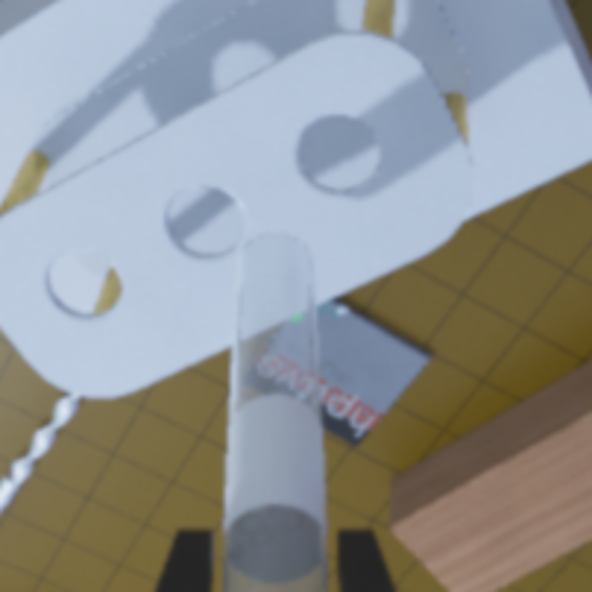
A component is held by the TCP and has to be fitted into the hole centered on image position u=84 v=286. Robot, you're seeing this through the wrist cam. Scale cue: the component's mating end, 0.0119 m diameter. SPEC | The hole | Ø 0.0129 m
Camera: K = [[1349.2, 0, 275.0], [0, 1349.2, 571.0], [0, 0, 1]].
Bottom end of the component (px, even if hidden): [275, 265]
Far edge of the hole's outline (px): [77, 316]
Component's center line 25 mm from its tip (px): [275, 352]
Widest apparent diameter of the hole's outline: 76 px
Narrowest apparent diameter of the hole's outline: 64 px
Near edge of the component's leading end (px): [285, 234]
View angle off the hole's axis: 32 degrees
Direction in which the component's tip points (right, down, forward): [0.00, -0.66, 0.75]
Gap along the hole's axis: 16.1 mm
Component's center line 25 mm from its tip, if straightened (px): [259, 352]
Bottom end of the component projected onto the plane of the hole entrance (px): [284, 217]
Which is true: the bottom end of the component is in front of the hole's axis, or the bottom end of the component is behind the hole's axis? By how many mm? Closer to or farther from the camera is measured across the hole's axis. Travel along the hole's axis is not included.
23.6 mm in front
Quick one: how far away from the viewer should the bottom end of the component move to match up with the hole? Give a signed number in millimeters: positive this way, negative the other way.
23.6
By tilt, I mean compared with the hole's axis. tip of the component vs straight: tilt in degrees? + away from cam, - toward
+2°
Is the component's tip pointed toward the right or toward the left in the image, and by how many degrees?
Toward the left, 5°
